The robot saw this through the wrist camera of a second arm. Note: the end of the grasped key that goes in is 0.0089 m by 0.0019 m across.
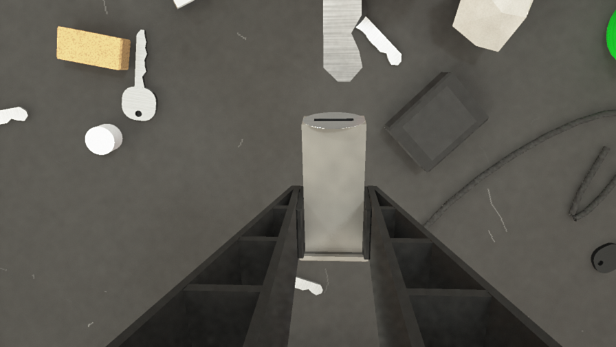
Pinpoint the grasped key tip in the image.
(343, 80)
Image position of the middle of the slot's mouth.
(333, 119)
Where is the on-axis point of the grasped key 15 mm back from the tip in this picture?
(344, 7)
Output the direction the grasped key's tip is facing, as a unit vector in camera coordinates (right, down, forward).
[0.02, 0.92, 0.39]
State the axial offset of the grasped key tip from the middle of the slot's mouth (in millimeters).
10.1 mm
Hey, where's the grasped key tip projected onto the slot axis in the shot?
(333, 77)
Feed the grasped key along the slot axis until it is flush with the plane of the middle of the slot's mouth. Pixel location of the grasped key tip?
(343, 125)
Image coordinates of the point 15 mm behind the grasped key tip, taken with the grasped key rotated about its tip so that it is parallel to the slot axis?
(344, 7)
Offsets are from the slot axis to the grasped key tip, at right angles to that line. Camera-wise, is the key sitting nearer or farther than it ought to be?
nearer
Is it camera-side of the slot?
Yes.
